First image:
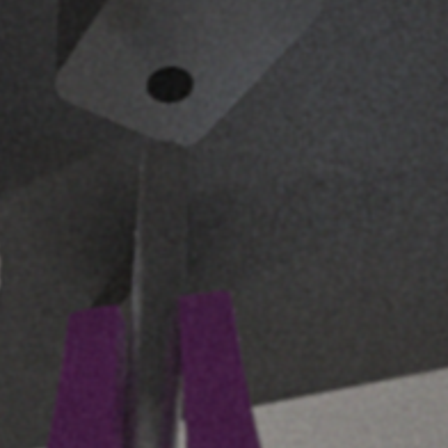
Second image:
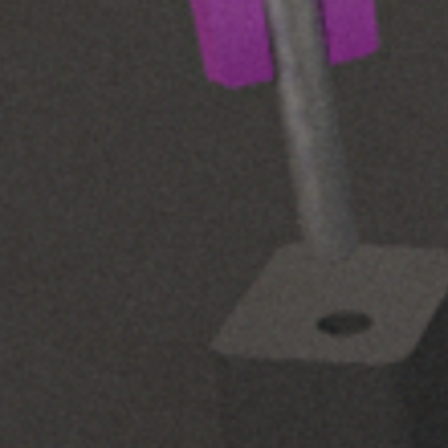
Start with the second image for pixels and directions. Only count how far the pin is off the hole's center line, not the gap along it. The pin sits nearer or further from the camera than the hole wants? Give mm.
Nearer, 2.3 mm.

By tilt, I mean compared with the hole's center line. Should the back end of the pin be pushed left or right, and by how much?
Right, 4.4°

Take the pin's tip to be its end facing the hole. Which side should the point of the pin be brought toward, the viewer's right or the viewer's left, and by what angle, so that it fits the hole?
The viewer's left, 4.4°

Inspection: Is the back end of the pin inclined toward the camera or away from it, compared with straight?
The back end is inclined 4.1° toward the camera.

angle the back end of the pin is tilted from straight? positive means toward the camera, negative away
+4.1°
